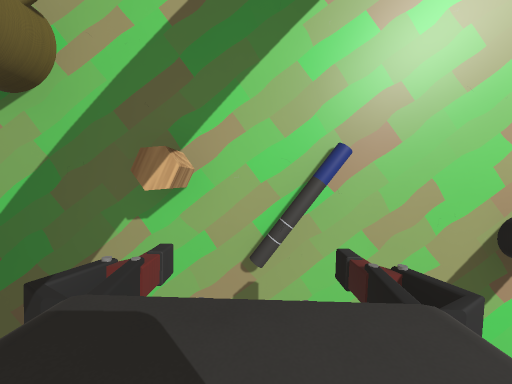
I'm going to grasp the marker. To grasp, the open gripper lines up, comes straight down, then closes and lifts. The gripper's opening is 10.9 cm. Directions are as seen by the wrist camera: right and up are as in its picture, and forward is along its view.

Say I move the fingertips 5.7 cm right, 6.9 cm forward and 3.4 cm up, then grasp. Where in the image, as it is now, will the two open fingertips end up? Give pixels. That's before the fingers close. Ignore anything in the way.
(258, 202) and (368, 206)

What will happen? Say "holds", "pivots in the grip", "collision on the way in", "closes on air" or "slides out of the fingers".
holds
